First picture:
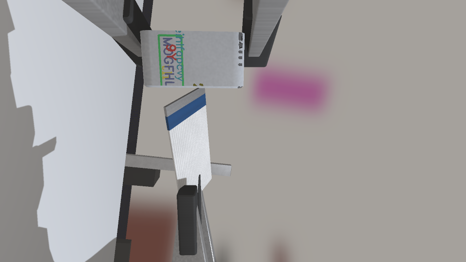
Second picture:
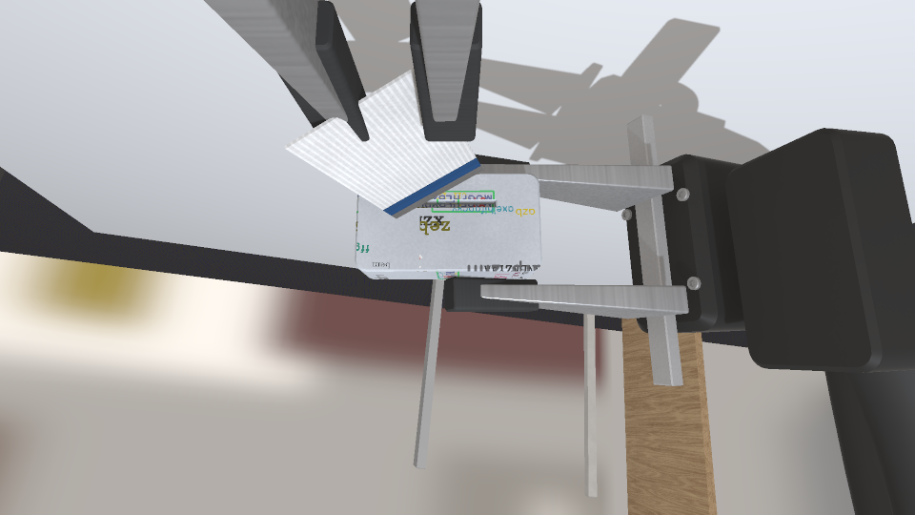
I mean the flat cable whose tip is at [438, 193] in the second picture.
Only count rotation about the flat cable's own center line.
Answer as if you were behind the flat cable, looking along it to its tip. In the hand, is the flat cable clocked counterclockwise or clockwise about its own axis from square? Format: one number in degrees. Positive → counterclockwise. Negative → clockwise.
26
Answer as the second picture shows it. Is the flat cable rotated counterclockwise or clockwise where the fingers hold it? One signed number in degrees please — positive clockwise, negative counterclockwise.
-26
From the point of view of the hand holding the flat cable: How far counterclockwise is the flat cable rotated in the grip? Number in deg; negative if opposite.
26
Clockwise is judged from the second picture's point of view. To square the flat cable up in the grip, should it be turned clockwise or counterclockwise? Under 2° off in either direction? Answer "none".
Clockwise
